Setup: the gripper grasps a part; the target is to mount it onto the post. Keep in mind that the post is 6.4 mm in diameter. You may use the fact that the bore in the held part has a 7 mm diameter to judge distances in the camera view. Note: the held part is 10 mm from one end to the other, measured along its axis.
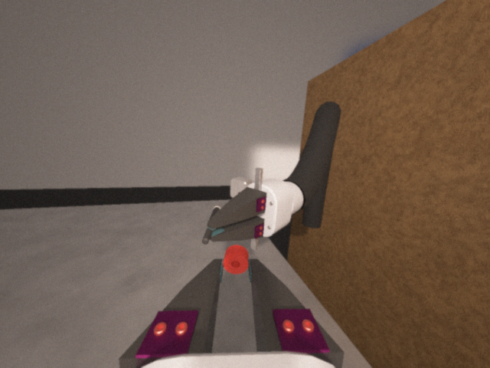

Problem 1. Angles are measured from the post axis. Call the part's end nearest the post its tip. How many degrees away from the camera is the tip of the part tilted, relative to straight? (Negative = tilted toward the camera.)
-8°
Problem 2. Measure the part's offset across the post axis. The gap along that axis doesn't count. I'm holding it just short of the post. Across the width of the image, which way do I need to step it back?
To the left.
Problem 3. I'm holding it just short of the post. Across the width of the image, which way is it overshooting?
To the right.
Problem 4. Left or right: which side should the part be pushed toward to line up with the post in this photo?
left
